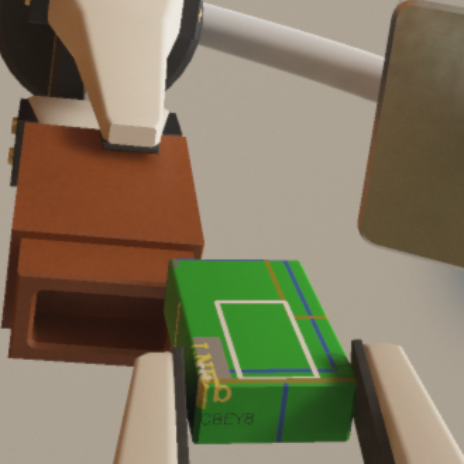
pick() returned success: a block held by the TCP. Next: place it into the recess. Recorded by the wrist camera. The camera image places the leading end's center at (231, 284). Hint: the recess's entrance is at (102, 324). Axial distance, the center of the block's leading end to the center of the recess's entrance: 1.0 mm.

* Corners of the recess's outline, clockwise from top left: (37, 292), (174, 302), (164, 354), (30, 345)
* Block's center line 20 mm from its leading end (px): (266, 385)
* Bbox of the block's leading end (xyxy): [167, 260, 295, 308]
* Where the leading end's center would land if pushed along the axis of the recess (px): (230, 279)
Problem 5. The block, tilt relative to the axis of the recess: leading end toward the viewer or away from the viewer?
Away
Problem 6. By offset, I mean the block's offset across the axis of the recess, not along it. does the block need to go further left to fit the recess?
yes
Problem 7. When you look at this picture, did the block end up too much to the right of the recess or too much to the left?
right
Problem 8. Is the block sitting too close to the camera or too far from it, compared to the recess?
Too close
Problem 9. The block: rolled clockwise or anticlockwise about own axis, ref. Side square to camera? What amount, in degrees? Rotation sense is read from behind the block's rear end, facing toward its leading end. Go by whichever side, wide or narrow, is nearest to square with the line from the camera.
Clockwise, 23°
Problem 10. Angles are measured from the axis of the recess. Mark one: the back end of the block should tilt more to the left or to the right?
left
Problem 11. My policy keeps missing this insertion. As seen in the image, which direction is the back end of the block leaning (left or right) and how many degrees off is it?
Right, 4 degrees
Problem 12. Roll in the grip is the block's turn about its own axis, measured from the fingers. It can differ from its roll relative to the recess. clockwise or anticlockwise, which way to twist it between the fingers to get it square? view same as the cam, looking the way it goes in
anticlockwise
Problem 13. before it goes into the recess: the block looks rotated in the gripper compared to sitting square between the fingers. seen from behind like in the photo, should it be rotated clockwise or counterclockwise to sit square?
counterclockwise
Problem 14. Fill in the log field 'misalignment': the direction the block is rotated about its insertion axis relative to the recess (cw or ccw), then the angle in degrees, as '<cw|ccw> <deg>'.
ccw 3
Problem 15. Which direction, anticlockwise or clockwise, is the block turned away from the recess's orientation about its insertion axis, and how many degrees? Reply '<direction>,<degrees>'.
anticlockwise,3
